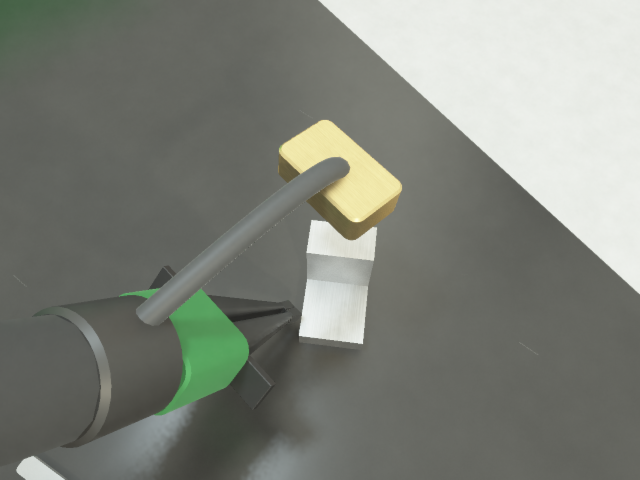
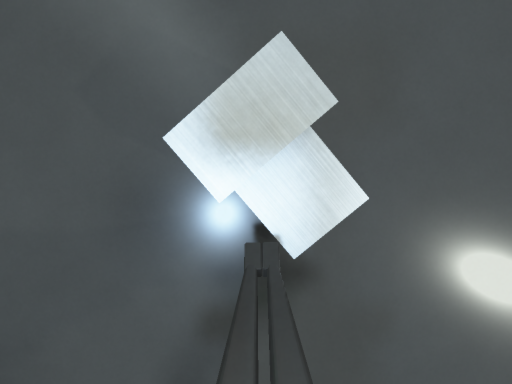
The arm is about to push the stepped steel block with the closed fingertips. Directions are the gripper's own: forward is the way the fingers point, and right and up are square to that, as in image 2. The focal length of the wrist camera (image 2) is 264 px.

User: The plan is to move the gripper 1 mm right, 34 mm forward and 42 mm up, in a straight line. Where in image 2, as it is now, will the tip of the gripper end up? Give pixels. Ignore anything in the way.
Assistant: (261, 140)

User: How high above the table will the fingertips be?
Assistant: 24 mm

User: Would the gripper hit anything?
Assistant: Yes

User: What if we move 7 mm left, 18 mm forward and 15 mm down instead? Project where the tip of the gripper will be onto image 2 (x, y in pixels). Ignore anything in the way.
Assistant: (249, 234)

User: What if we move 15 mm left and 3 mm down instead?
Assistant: (234, 250)

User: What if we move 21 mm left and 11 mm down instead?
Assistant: (224, 258)
